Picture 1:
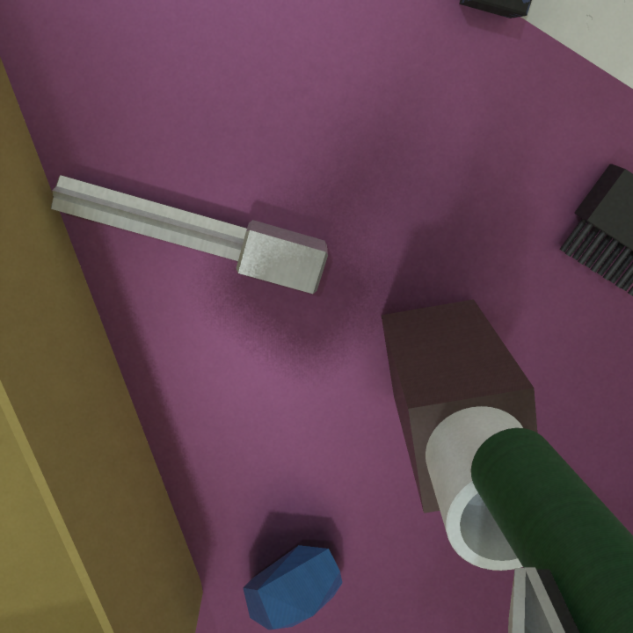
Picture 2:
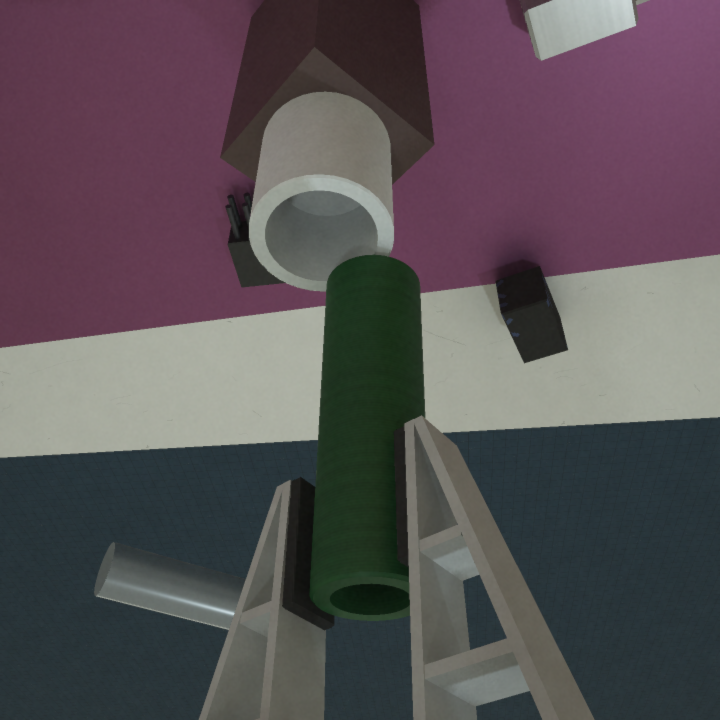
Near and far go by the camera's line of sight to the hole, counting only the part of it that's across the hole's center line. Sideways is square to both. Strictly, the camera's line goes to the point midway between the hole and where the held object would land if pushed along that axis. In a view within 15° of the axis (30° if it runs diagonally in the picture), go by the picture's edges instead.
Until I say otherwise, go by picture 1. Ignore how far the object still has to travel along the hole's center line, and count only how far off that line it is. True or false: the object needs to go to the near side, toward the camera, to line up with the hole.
False
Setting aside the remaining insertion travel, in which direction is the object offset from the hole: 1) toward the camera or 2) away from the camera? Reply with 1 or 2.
1
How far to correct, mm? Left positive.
6 mm
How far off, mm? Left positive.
-6 mm
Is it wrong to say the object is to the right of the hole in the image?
No
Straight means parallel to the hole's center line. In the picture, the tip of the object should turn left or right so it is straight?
right
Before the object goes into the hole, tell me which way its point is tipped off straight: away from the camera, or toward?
Away
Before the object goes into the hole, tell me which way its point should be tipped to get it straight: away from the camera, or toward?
Toward
